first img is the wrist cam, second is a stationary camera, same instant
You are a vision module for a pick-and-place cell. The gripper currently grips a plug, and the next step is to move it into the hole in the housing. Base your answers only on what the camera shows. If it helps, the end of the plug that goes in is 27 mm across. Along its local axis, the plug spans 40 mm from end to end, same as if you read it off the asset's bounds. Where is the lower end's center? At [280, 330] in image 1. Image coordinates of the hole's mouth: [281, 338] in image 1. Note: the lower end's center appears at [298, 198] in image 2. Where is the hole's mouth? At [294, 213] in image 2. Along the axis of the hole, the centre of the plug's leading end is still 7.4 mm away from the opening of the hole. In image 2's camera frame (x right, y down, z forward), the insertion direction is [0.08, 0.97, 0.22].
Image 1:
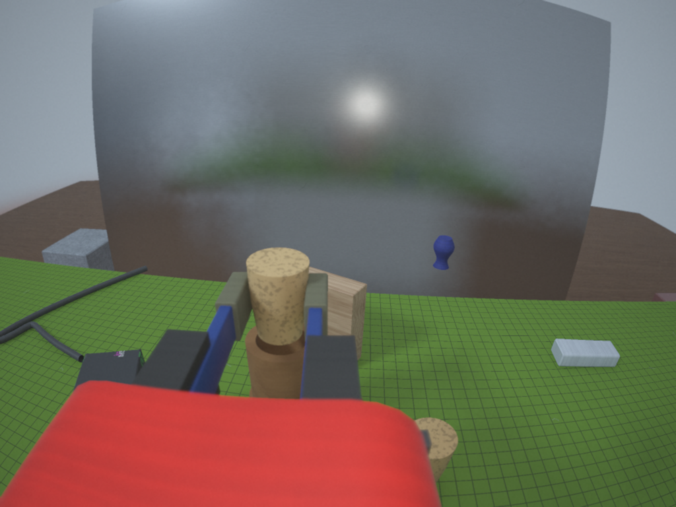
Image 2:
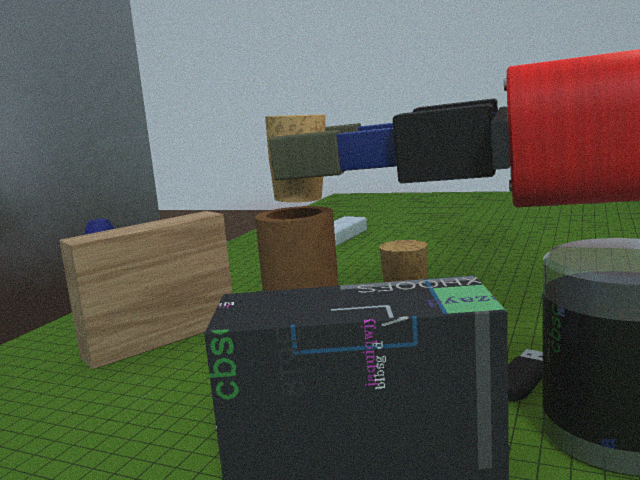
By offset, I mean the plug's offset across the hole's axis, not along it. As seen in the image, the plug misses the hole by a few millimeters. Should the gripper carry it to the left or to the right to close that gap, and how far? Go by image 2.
To the left, 3 mm

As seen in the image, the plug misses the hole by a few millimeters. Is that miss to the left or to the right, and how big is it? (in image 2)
To the right, 3 mm

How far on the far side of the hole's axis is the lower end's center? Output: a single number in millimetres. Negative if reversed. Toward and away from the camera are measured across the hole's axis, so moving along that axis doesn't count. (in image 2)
-1

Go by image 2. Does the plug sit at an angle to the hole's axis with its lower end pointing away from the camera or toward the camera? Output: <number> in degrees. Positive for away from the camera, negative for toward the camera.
0

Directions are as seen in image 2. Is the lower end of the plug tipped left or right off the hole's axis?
Left

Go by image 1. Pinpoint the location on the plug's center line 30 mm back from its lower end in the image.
[278, 279]

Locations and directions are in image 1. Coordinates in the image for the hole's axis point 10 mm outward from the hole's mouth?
[280, 323]

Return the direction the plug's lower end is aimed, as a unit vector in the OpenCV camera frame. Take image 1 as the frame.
[-0.06, 0.90, 0.43]

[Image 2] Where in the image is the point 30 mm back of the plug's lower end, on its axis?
[296, 136]

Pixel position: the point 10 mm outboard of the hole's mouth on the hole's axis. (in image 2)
[292, 193]

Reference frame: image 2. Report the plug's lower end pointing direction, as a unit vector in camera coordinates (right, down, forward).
[0.03, 0.98, 0.21]

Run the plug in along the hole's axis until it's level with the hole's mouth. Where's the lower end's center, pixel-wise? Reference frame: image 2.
[299, 213]

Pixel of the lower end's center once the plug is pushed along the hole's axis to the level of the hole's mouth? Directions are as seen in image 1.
[280, 342]
